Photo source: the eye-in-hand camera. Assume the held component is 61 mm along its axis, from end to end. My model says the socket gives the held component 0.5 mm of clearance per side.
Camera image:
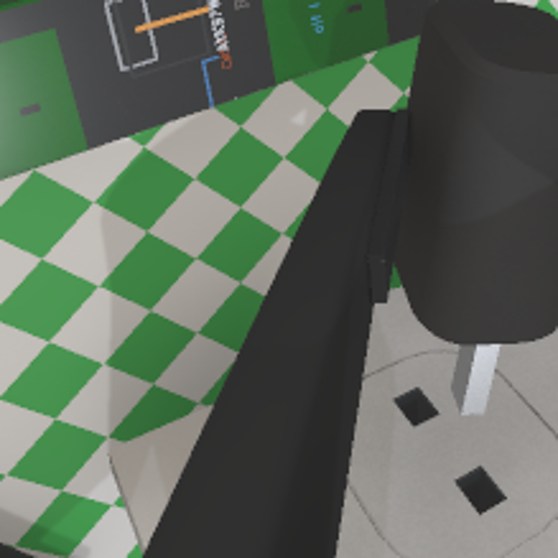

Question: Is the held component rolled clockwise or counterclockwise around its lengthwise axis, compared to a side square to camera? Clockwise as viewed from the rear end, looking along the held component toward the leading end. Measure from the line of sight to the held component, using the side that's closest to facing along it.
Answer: Counterclockwise
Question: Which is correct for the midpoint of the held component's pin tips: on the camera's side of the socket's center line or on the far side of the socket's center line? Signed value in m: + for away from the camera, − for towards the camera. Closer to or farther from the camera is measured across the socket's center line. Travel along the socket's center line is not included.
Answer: 0.0007
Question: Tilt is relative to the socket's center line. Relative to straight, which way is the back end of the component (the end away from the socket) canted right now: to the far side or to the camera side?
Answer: Far side
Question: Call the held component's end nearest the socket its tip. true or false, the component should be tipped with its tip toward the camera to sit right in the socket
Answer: false
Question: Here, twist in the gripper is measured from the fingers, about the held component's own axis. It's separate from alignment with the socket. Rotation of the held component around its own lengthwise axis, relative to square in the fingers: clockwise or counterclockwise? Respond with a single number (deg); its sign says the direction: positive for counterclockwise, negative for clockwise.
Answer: 19
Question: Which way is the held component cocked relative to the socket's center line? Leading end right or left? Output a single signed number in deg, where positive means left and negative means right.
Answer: 9
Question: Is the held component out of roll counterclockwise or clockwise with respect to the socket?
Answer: Clockwise
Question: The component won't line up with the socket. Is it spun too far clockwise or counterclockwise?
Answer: It's spun 17° too far clockwise.
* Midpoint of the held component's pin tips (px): (448, 359)
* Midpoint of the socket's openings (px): (446, 446)
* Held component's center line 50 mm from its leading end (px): (505, 98)
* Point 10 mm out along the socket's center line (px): (447, 404)
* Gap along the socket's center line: 0.0198 m
